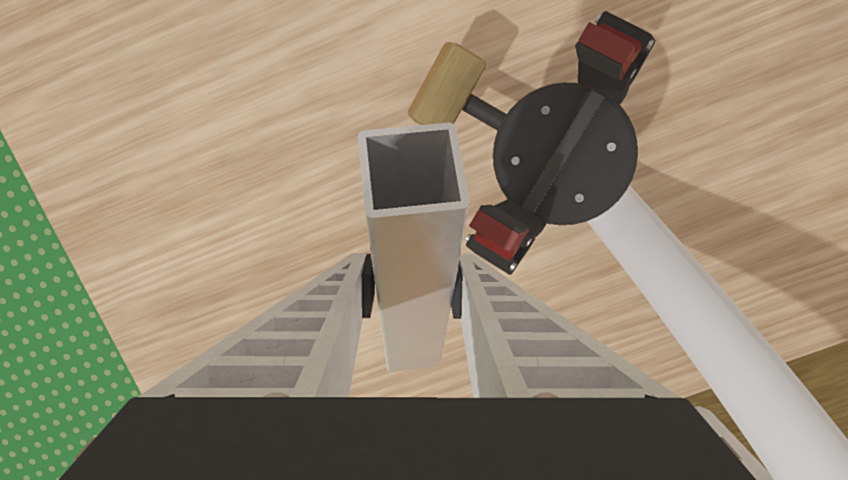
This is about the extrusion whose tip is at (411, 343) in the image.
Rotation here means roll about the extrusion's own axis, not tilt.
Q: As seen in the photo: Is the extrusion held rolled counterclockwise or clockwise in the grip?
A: counterclockwise

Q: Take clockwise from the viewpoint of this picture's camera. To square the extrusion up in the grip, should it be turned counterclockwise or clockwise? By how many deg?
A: 7 degrees clockwise

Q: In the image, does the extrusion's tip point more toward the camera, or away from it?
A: away

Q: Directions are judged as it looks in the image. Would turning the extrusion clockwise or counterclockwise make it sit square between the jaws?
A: clockwise
